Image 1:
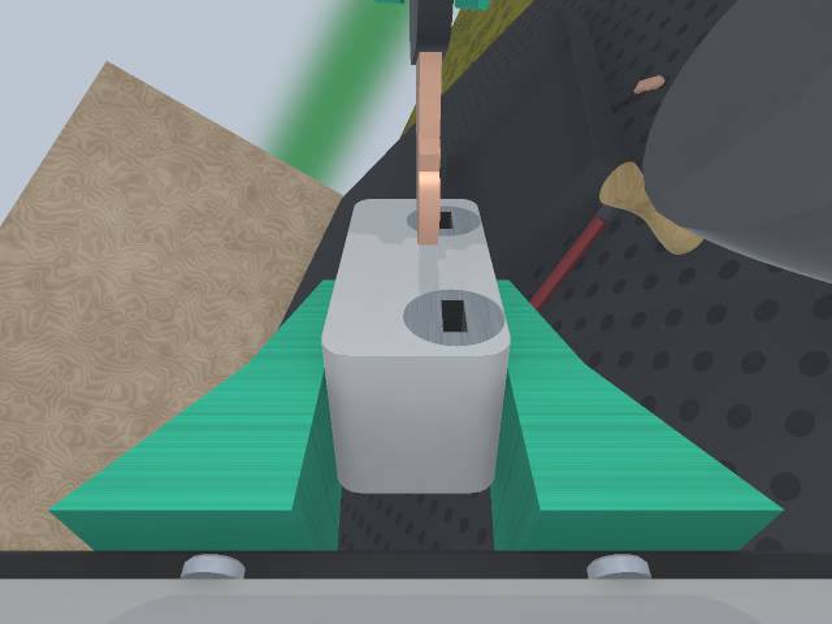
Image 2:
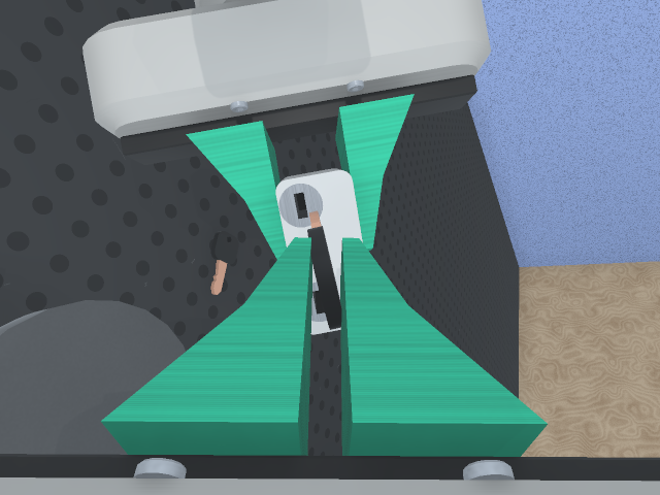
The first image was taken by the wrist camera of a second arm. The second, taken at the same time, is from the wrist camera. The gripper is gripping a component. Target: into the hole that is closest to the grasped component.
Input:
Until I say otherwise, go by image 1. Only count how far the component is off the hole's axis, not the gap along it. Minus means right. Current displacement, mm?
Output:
3.5 mm

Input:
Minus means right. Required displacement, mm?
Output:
-3.5 mm

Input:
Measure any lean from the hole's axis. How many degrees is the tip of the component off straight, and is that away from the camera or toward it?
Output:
18°, toward the camera

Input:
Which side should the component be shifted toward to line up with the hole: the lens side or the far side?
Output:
the lens side

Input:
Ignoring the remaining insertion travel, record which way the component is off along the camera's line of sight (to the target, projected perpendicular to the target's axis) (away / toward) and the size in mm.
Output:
Away, 2.5 mm
